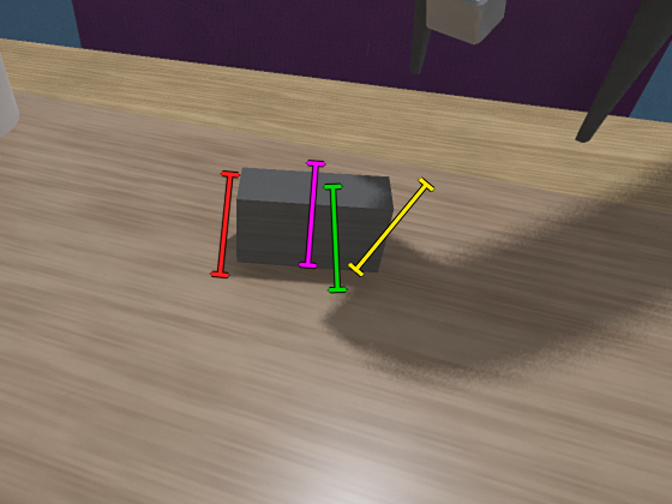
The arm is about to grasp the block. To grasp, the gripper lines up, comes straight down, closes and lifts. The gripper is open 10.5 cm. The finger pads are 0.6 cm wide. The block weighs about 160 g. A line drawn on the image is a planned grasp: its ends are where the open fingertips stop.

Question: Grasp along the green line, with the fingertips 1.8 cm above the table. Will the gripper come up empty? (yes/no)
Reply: no
